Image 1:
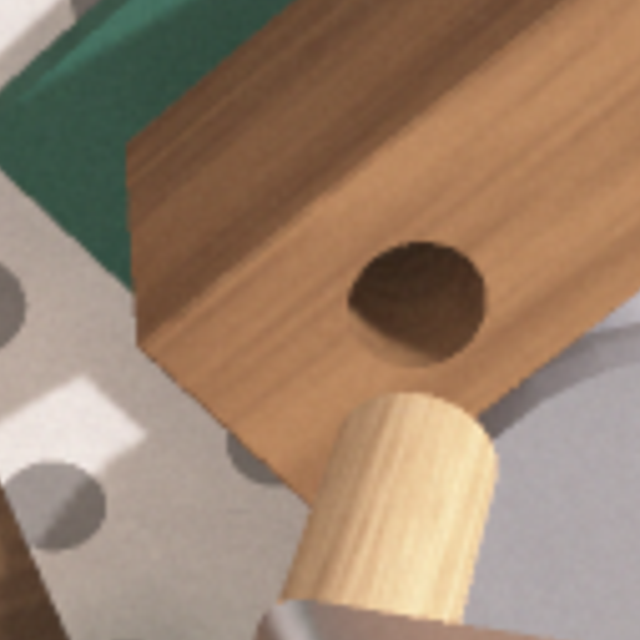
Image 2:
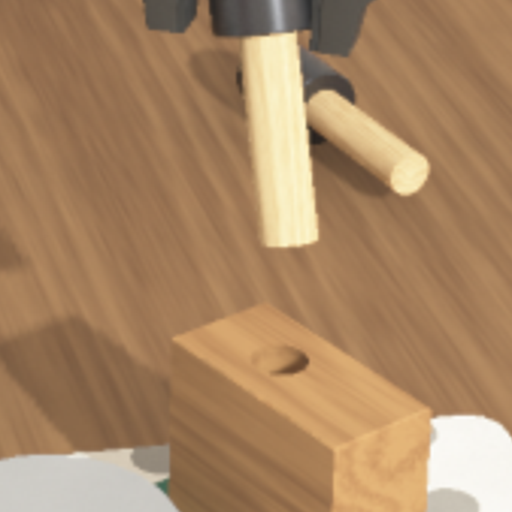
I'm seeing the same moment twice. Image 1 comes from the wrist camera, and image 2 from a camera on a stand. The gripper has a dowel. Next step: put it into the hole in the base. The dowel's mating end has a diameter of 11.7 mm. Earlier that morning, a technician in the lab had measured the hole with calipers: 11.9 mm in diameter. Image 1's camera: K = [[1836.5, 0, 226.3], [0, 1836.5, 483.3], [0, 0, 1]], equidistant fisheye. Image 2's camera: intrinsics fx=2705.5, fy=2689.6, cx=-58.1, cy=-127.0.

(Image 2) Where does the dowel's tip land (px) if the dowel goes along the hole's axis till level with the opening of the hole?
x=285, y=349

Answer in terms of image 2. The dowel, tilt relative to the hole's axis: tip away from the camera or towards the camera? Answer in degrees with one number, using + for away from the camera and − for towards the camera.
-19.5

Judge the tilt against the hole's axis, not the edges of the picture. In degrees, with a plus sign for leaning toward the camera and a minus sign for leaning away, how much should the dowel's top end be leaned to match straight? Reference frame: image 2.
+19.5°

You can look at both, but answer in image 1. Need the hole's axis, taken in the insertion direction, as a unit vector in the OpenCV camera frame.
[-0.07, -0.54, 0.84]

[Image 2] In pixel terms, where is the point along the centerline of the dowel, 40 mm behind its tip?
x=268, y=46

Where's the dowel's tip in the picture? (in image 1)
x=415, y=458

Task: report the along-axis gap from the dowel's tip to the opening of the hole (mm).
25.4 mm

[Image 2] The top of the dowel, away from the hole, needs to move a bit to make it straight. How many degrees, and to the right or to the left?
8.1° to the right

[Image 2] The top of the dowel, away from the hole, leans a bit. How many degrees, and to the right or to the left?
8.1° to the left

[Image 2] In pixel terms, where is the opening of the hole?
x=279, y=359

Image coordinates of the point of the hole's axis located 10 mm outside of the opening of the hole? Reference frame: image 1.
x=437, y=364

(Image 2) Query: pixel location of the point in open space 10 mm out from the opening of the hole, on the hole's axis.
x=280, y=317

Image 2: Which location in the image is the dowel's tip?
x=289, y=241

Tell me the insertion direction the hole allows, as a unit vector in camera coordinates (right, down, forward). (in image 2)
[0.02, 0.93, 0.37]

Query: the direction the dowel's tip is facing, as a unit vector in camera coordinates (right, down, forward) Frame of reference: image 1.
[0.26, -0.64, 0.72]

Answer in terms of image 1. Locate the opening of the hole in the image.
x=417, y=306

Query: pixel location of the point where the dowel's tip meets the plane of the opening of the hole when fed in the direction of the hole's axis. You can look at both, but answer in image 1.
x=367, y=295

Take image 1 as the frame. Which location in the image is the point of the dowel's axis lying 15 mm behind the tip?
x=372, y=603

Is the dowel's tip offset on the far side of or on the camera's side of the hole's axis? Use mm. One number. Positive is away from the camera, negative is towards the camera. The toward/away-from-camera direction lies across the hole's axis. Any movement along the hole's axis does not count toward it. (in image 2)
4.3

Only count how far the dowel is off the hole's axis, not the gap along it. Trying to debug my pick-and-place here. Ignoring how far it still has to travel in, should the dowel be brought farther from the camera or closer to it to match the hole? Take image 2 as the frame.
Closer

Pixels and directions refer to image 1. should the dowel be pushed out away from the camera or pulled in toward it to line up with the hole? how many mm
pushed out away from the camera, 2.4 mm

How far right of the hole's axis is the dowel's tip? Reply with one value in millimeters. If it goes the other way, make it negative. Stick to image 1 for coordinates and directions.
-3.7

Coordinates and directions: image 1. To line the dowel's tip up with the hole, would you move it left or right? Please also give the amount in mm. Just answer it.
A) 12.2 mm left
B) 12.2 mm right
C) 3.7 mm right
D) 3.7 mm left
C

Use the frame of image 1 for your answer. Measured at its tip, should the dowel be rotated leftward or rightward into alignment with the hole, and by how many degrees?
Leftward, 21.0°

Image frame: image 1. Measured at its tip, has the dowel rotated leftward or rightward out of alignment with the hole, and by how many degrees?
Rightward, 21.0°
